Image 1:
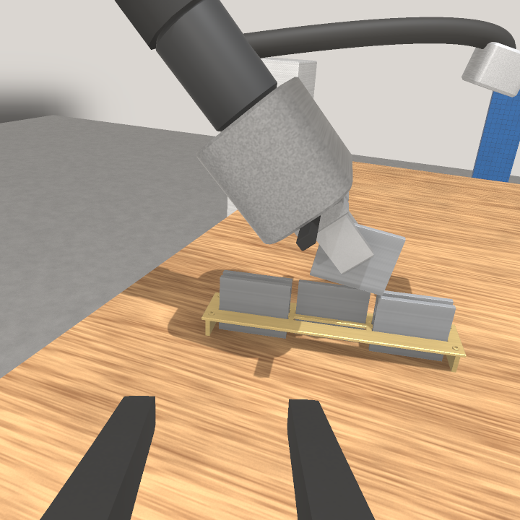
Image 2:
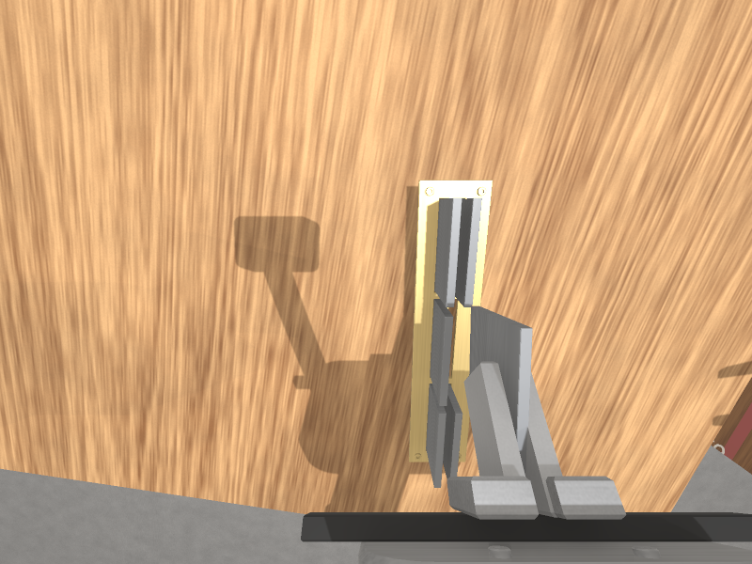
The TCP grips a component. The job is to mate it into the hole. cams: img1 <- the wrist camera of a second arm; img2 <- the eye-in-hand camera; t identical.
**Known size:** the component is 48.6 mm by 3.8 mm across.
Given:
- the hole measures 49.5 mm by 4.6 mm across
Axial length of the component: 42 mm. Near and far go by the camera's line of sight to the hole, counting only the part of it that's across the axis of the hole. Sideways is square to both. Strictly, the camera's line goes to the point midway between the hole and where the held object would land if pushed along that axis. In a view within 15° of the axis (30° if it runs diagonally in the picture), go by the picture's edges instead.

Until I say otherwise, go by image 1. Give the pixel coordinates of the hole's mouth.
x=329, y=323
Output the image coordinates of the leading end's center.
x=345, y=284
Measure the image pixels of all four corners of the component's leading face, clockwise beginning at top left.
x=310, y=272, x=381, y=293, x=382, y=296, x=309, y=275
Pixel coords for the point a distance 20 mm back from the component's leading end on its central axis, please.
x=355, y=258
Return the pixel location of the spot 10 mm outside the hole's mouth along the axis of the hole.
x=331, y=310
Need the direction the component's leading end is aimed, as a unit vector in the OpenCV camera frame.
[-0.22, 0.85, 0.48]
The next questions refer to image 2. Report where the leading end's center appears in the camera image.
x=473, y=358
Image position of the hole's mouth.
x=450, y=340
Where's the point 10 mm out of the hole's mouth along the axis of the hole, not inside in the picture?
x=455, y=348
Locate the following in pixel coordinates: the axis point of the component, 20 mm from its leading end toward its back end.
x=492, y=376
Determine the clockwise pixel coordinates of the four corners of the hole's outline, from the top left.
x=449, y=299, x=457, y=299, x=451, y=378, x=444, y=378
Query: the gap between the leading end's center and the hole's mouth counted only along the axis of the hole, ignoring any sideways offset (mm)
32
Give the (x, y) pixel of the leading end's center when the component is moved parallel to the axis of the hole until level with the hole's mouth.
x=455, y=329
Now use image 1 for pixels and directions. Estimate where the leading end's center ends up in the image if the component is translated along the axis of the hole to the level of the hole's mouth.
x=339, y=326
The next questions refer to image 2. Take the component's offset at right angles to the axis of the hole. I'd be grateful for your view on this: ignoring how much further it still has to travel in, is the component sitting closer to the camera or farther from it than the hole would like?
closer
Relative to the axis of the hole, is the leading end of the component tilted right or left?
left
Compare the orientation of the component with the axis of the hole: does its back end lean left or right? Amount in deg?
7° right
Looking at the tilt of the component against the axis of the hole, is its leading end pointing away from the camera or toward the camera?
away
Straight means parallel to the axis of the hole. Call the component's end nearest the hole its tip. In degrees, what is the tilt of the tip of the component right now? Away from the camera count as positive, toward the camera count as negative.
+7°
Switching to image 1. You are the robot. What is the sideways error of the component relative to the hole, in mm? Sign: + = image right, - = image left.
+7 mm
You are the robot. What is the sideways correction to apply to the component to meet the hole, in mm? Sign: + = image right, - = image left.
-7 mm
